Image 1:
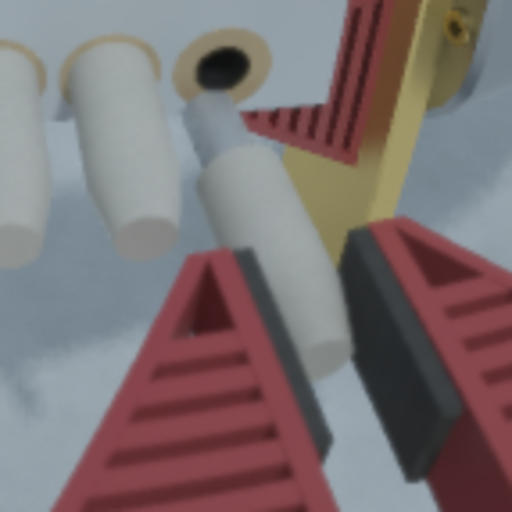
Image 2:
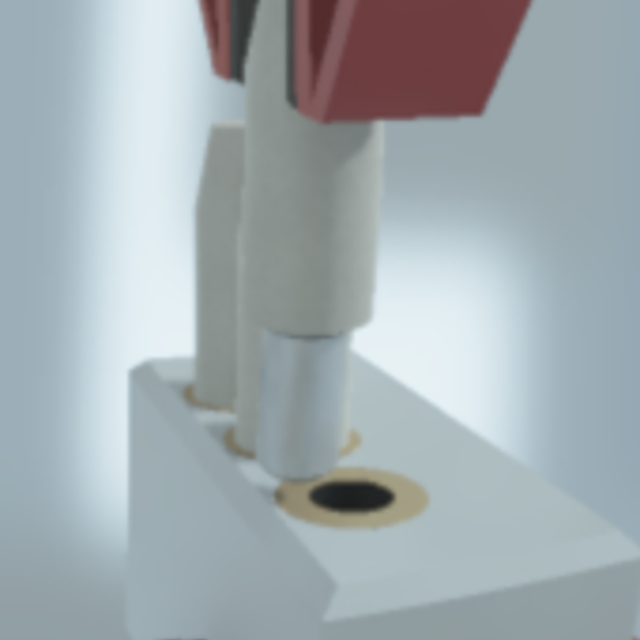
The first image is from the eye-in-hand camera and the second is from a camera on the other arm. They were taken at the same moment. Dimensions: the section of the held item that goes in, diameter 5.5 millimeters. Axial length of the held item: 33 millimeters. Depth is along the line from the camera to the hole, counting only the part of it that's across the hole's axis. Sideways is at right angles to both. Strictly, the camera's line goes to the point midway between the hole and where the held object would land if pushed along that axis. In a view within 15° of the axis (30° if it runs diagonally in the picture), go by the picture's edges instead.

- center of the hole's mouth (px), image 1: [222, 69]
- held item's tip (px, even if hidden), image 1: [205, 107]
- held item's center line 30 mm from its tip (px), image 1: [306, 330]
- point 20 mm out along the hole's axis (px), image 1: [271, 207]
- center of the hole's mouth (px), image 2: [351, 496]
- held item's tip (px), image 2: [295, 470]
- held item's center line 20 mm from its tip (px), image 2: [313, 171]
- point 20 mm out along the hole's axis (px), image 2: [362, 194]
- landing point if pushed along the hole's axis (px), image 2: [294, 493]
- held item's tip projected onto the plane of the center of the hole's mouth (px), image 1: [202, 96]
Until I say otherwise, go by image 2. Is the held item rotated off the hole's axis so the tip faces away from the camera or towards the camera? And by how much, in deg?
away, 4°
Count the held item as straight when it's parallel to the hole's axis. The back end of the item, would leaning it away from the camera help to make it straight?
Yes
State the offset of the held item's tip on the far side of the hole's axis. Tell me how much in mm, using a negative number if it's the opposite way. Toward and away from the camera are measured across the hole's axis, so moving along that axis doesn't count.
0.3
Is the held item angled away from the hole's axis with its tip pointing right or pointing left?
left
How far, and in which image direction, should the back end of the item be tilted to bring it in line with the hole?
2° to the left
